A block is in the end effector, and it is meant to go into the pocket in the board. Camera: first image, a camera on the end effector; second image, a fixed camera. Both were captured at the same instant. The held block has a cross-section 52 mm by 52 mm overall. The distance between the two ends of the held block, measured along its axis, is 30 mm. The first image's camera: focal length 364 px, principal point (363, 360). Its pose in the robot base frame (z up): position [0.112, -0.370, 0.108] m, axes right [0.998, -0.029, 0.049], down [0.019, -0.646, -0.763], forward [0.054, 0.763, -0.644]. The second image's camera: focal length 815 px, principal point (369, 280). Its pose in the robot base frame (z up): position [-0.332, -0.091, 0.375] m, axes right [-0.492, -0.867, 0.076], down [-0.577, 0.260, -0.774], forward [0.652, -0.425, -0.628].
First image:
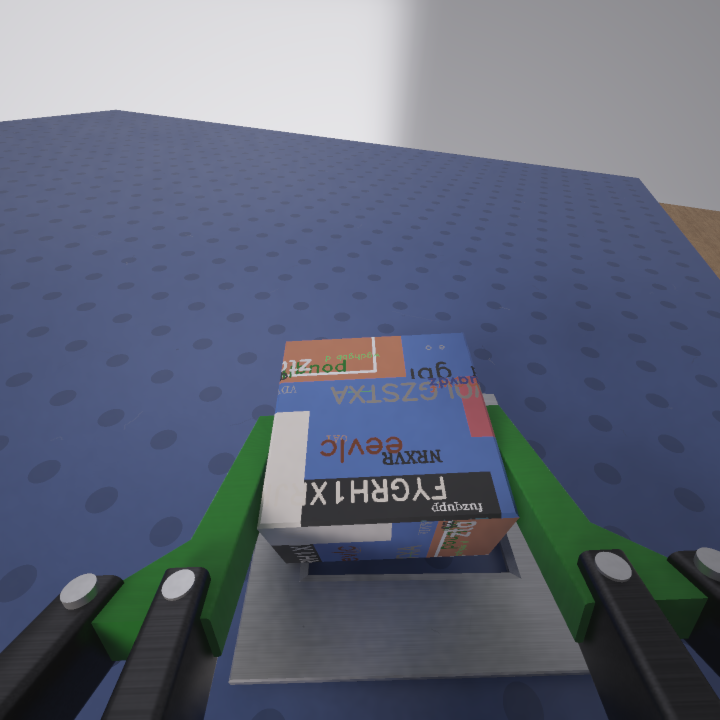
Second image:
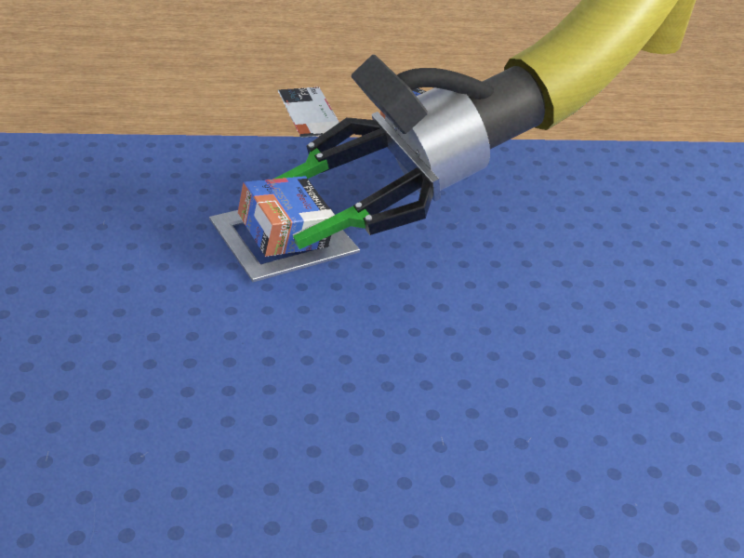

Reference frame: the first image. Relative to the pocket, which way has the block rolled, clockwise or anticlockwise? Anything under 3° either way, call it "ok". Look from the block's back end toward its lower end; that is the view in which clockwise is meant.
ok
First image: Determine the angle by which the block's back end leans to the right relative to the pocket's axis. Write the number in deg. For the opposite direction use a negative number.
-3
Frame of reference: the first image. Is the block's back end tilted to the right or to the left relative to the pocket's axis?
Left
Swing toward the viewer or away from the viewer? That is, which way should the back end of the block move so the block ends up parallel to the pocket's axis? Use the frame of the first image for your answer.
Away
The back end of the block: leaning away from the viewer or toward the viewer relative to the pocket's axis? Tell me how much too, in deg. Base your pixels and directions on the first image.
Toward, 10°
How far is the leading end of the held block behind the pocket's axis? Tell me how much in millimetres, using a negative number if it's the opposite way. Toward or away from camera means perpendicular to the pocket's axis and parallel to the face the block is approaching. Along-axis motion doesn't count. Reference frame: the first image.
-1.4
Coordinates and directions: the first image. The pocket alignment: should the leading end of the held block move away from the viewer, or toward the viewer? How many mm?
Away, 1.4 mm
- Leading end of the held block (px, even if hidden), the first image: (380, 465)
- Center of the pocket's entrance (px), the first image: (400, 479)
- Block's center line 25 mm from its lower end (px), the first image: (380, 421)
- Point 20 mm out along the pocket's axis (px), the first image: (408, 440)
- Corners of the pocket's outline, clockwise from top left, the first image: (320, 414), (463, 416), (511, 570), (307, 573)
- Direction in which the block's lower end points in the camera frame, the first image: [0.04, 0.66, 0.75]
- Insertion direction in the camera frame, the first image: [-0.05, 0.76, 0.64]
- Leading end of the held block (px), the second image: (282, 230)
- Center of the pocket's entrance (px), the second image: (278, 234)
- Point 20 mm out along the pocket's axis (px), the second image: (278, 212)
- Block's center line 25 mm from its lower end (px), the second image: (288, 204)
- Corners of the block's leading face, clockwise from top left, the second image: (238, 214), (297, 207), (326, 247), (265, 256)
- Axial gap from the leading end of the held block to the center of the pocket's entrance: 7.8 mm
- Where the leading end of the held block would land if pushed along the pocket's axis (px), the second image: (282, 239)
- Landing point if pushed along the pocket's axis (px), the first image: (378, 479)
